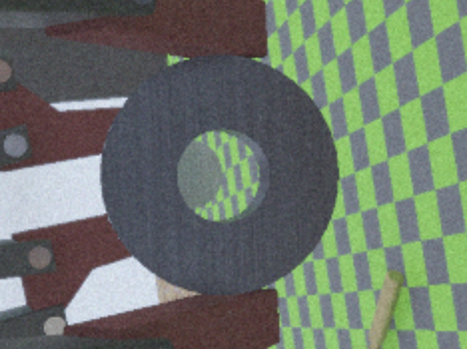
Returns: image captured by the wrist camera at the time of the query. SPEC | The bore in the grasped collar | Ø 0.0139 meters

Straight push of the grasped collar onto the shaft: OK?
Yes. It's lined up and straight, so guide it straight on.
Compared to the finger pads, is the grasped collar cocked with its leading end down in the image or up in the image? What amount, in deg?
0 degrees
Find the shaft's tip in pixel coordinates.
(188, 174)
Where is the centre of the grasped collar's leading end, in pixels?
(215, 176)
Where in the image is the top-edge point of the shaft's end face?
(187, 139)
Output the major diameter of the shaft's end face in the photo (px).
71 px
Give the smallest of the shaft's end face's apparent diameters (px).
69 px
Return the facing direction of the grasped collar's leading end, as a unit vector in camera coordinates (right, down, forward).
[-0.23, -0.06, 0.97]
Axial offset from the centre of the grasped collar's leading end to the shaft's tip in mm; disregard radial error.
Unclear when looking along the axis: probably 16 to 34 mm. A look from the side would settle it.
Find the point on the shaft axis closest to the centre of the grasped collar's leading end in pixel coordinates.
(217, 175)
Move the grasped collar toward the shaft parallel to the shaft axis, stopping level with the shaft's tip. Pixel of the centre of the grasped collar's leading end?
(186, 174)
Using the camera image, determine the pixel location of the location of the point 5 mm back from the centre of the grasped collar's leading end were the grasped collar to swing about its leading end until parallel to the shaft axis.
(222, 176)
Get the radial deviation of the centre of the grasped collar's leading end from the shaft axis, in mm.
0.3 mm
